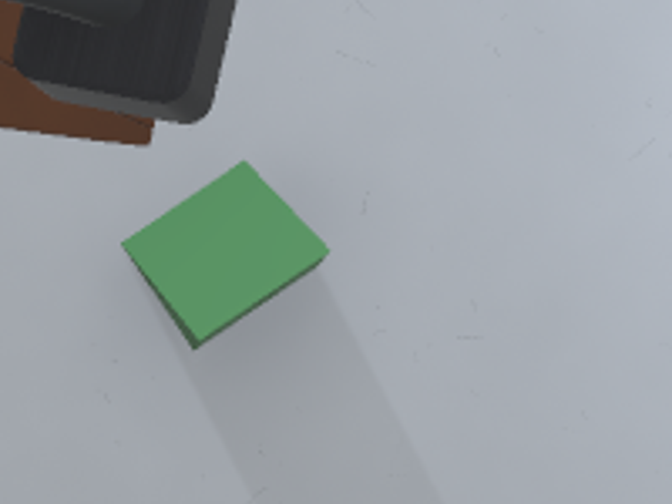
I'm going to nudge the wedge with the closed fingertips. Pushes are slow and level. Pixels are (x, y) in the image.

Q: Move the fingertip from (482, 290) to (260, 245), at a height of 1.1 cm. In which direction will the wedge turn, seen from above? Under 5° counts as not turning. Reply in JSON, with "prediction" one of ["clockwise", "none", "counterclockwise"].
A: {"prediction": "counterclockwise"}

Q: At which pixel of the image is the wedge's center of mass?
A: (232, 266)

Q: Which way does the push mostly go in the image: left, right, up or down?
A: left
